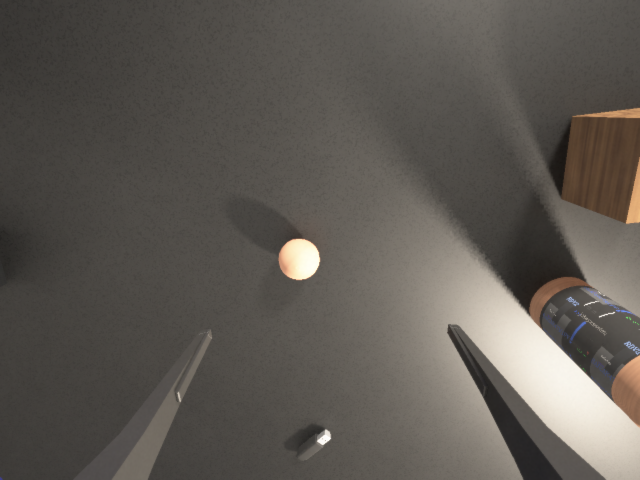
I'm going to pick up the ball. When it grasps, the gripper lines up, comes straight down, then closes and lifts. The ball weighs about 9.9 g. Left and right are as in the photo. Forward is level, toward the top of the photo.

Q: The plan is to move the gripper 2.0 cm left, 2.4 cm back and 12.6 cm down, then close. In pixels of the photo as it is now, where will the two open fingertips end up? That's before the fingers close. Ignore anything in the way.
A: (238, 260) and (362, 257)

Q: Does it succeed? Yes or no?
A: Yes

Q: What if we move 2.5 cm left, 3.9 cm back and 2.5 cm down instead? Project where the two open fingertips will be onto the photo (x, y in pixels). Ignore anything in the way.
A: (186, 364) and (372, 361)

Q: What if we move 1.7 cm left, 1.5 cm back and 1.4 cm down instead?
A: (187, 341) and (395, 336)
